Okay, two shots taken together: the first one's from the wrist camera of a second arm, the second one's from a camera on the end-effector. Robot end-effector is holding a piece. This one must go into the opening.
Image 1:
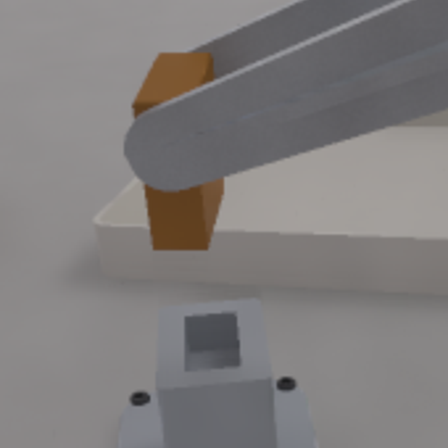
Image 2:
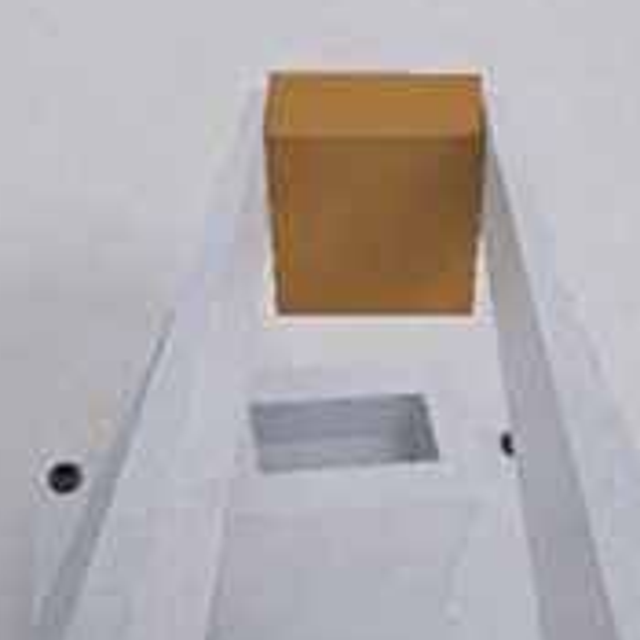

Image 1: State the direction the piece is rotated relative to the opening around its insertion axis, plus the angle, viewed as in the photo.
clockwise, 10°
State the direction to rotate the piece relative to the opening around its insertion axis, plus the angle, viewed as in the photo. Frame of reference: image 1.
counterclockwise, 10°
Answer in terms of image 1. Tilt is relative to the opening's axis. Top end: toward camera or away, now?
toward
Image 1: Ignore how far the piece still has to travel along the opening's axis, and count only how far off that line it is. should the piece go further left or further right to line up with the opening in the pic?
further right
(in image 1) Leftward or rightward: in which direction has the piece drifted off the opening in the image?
Leftward
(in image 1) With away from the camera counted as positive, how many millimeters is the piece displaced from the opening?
1.3 mm
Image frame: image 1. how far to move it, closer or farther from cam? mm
closer, 1.3 mm
